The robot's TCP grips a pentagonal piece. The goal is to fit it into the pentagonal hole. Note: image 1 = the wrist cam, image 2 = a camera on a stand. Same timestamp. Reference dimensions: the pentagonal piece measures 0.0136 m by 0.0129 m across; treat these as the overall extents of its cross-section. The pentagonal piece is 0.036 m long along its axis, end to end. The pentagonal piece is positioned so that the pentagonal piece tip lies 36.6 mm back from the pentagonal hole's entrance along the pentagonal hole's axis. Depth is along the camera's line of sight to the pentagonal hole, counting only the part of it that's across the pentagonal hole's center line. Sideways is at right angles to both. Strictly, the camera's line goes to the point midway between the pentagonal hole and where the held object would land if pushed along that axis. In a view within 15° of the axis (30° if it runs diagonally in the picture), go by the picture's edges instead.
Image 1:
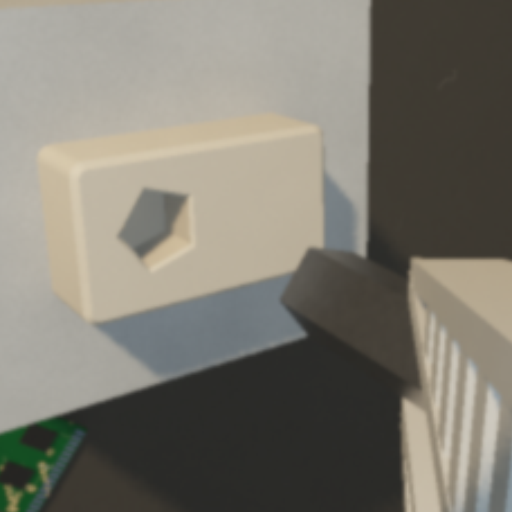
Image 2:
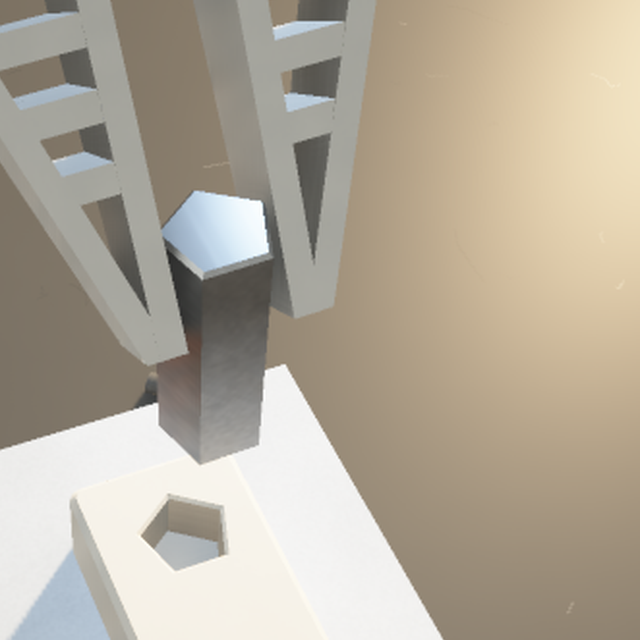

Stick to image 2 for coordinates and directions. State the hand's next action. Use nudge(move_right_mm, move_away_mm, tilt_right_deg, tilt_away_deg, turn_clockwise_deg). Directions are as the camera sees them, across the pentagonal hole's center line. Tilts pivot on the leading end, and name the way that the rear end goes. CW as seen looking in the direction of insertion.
nudge(-2.7, 6.1, 2, 1, 0)
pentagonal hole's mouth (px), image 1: (160, 228)
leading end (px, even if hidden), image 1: (318, 286)
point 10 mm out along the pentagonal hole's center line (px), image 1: (188, 244)
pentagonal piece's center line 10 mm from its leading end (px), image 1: (362, 312)
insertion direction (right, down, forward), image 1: [-0.58, -0.27, 0.77]
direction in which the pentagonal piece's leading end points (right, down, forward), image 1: [-0.58, -0.31, 0.76]
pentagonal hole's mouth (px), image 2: (186, 532)
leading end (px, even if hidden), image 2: (212, 424)
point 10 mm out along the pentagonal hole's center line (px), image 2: (188, 496)
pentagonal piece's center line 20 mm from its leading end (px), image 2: (214, 326)
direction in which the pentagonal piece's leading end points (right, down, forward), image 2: [0.01, 0.53, 0.85]
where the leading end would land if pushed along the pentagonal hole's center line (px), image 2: (200, 566)
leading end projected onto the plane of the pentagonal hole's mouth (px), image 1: (195, 222)
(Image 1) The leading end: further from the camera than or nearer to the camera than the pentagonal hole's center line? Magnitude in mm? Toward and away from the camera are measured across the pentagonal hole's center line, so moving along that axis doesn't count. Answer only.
5.6 mm further
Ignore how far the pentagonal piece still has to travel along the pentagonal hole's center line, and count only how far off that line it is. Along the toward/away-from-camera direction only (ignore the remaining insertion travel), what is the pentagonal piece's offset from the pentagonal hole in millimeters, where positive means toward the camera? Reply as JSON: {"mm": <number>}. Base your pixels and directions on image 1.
{"mm": -5.6}
